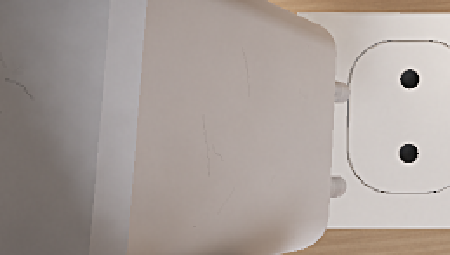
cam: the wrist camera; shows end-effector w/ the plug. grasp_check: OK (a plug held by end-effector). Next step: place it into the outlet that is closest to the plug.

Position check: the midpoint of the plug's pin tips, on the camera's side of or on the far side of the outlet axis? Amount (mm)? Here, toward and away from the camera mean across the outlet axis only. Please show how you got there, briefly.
Leading end at (339,139), outlet at (409,116)
Gap along the axis ≈ 29.0 mm
Pushed straight in, it lands at (398,139)
Its miss has a component of 8.8 px away from the camera
Scale that way ≈ 3.92 px/mm
Offset = 8.8 / 3.92 = 2.2 mm
Answer: 2.2 mm to the far side

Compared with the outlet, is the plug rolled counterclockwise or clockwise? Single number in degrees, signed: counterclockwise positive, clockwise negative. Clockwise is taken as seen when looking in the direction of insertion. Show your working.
Across its leading end, its midline runs from (336,197) to (341,83)
Matched to the outlet, that would run from (336,197) to (342,83)
So it's rolled about 0°
Answer: 0

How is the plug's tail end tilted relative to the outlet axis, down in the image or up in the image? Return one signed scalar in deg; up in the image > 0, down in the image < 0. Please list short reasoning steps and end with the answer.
Leading end at (339,139)
50 mm back along its center line: (110,116)
If it were straight, that would be at (108,140)
The difference has a component of 24.0 px up in the image
At about 8.79 px/mm, that's 24.0 / 8.79 = 2.7 mm
Its tail end leans asin(2.7 / 50) = 3° that way, so its leading end points down in the image
Answer: 3

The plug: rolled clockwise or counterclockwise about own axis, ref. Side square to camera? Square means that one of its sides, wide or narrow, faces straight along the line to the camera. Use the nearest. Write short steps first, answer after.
Across its leading end, its midline runs from (336,197) to (341,83)
Square to the camera, that would run from (330,196) to (347,83)
So it's rolled about 6° counterclockwise
Answer: Counterclockwise

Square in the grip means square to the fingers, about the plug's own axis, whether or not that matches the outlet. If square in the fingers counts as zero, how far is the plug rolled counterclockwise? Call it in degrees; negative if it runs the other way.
0

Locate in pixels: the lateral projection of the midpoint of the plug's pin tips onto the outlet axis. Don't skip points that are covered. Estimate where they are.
(352,110)
